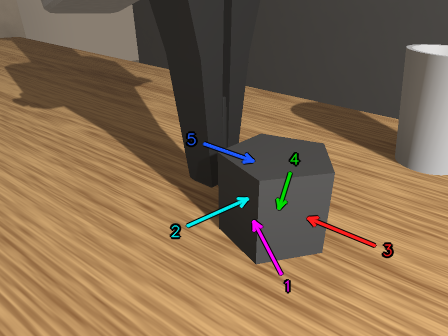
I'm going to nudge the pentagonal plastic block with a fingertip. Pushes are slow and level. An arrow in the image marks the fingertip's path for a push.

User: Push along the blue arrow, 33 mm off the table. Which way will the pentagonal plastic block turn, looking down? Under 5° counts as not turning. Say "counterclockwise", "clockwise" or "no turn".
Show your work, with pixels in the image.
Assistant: The push goes from [204, 143] to [252, 160].
In the image, it goes mostly right.
The center of mass is at [276, 195]. Projected to the push's height, it's at [278, 169].
The push's line passes through the center of mass.
Pushing right, through the center of mass, slides it with almost no turn.
Answer: no turn
